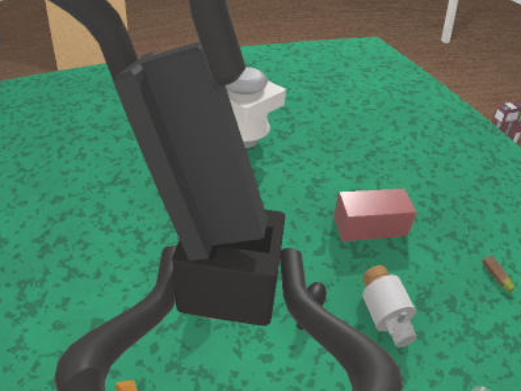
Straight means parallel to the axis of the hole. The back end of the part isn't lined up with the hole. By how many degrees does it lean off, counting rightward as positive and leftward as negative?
-18.7°

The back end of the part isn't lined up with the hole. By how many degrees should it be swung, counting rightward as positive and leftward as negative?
+18.7°

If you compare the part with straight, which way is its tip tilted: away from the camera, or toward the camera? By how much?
Toward the camera, 4.3 degrees

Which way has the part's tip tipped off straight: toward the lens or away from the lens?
Toward the lens, by 4.3°.

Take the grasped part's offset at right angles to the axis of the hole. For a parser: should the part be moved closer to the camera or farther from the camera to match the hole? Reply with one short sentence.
It should be moved farther from the camera.
